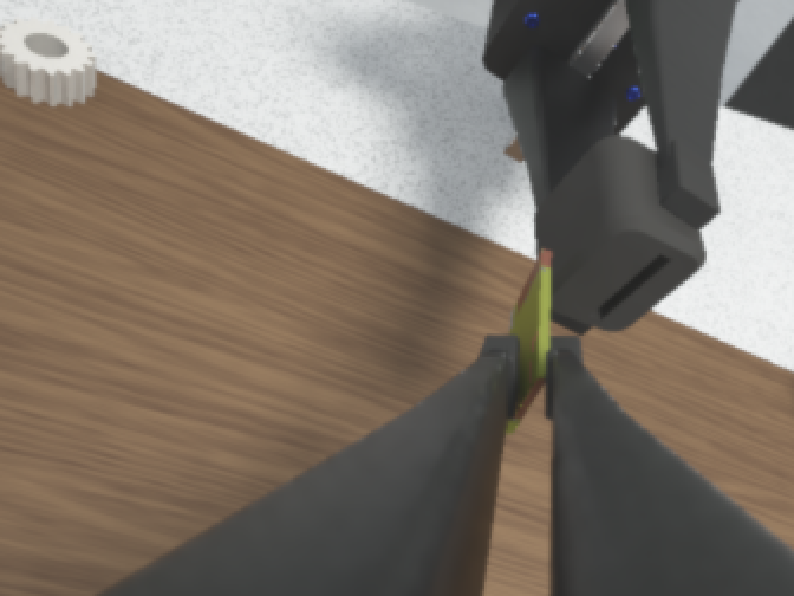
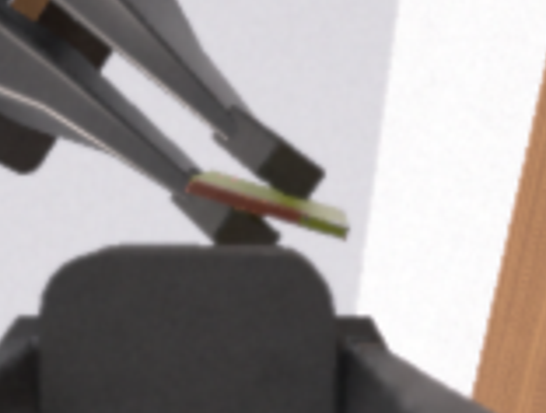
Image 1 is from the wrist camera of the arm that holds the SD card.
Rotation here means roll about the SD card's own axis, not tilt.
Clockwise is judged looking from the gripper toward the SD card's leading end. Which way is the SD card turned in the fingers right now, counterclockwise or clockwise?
Clockwise
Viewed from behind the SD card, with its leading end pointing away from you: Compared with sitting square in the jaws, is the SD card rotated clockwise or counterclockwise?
Clockwise
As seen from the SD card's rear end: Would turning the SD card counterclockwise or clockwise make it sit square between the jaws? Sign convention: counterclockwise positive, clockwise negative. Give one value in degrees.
18
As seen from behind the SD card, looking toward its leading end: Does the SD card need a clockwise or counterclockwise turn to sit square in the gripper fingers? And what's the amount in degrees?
Counterclockwise, 18°
